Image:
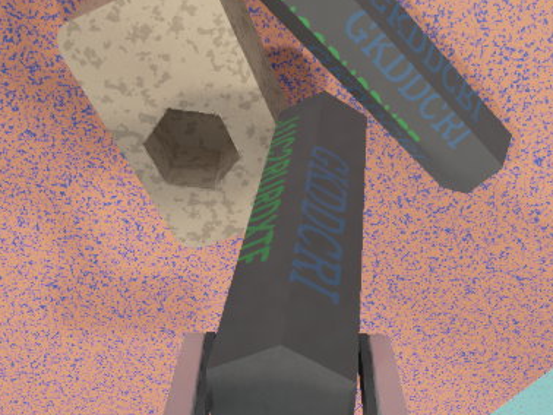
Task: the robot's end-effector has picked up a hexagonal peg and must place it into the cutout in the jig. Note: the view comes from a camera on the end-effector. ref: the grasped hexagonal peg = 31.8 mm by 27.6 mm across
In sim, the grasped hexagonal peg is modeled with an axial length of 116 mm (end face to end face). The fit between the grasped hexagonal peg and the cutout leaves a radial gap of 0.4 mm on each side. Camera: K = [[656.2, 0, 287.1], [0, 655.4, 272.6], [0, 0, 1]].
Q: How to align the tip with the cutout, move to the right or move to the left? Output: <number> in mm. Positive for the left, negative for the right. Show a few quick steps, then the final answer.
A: Tip at (322, 135), cutout at (191, 151)
Gap along the axis ≈ 3.7 mm
Pushed straight in, it lands at (322, 130)
Its miss has a component of 127.2 px to the right
Scale that way ≈ 3.01 px/mm
Offset = 127.2 / 3.01 = 42.3 mm
Answer: 42.3
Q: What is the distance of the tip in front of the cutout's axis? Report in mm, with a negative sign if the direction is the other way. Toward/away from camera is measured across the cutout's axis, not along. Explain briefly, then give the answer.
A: Tip at (322, 135), cutout at (191, 151)
Gap along the axis ≈ 3.7 mm
Pushed straight in, it lands at (322, 130)
Its miss has a component of 36.7 px toward the viewer
Scale that way ≈ 2.73 px/mm
Offset = 36.7 / 2.73 = 13.4 mm
Answer: 13.4
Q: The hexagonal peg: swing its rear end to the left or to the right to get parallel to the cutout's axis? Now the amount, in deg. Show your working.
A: Tip at (322, 135)
50 mm back along its center line: (309, 219)
If it were straight, that would be at (328, 220)
The difference has a component of 18.2 px to the left
At about 3.76 px/mm, that's 18.2 / 3.76 = 4.8 mm
Its rear end leans asin(4.8 / 50) = 6° that way, so its tip points to the right
Answer: right, 6 degrees
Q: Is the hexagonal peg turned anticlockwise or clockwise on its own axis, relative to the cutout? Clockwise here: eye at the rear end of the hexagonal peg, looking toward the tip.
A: clockwise
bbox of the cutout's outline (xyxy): [145, 109, 237, 189]
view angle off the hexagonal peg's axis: 26 degrees
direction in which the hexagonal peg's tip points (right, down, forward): [0.11, -0.61, 0.79]
